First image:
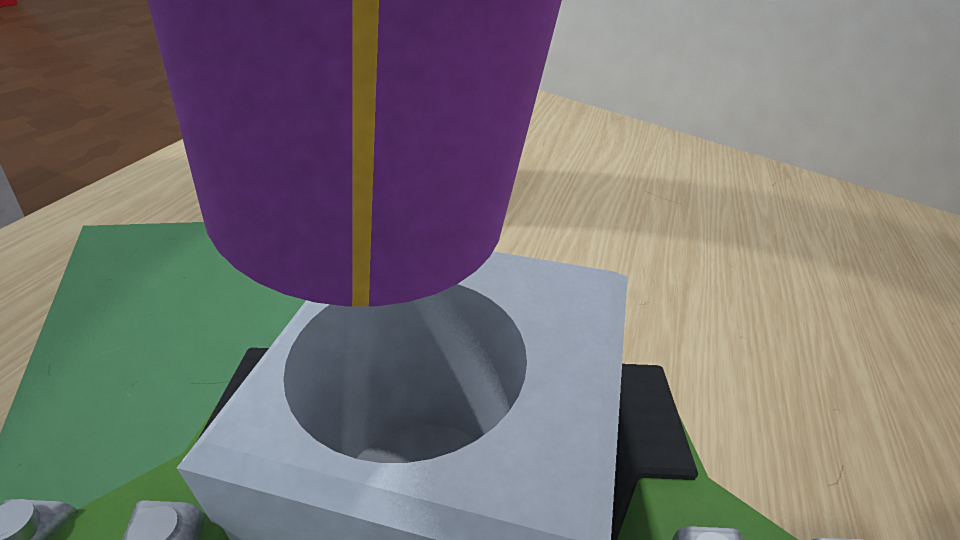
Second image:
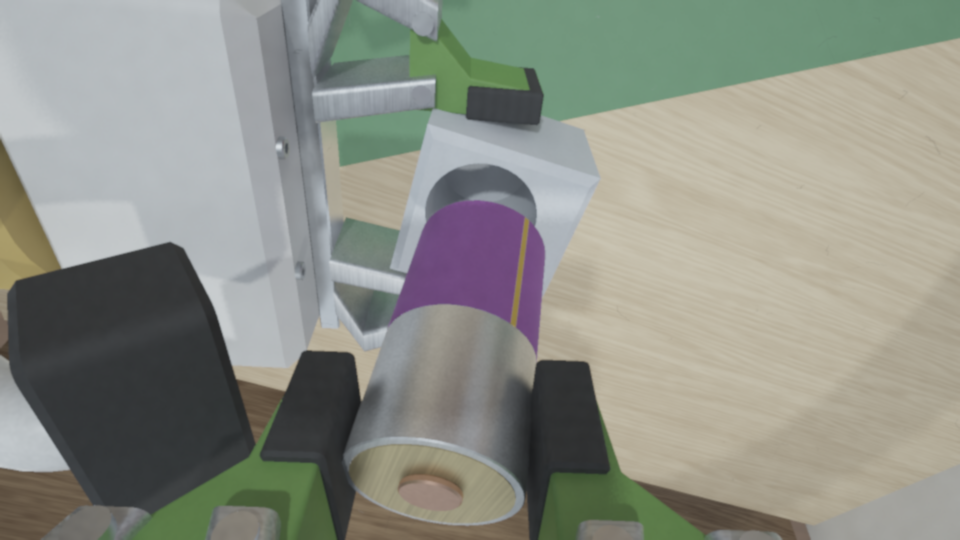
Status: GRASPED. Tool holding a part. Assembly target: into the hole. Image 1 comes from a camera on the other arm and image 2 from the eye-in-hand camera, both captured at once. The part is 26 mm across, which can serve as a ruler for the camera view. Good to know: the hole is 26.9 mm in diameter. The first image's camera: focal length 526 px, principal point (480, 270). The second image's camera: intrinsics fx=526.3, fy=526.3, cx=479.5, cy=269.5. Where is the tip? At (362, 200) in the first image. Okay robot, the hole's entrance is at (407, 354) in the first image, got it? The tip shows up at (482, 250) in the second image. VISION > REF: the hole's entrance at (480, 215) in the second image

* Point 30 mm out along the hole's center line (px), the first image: (379, 91)
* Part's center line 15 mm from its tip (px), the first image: (364, 33)
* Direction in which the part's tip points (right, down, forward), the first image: [-0.17, 0.70, 0.69]
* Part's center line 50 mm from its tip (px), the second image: (431, 488)
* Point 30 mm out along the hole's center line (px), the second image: (475, 291)
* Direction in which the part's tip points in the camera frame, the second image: [0.14, -0.68, 0.71]
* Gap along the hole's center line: 20 mm
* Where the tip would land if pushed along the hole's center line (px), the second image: (485, 205)
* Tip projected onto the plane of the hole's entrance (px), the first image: (383, 348)
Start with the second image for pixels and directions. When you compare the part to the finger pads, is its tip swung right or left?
Right
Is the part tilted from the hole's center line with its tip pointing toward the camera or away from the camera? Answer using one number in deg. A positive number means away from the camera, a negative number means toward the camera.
-9
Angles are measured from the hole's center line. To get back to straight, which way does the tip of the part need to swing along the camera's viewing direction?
Away from the camera
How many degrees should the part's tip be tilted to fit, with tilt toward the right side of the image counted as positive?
-6°
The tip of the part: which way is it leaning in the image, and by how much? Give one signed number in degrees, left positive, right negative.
-6°
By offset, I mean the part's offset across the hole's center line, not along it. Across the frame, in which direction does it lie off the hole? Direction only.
right
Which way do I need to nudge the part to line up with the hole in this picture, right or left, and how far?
Left, 1 mm
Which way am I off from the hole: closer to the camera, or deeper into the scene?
Closer to the camera.
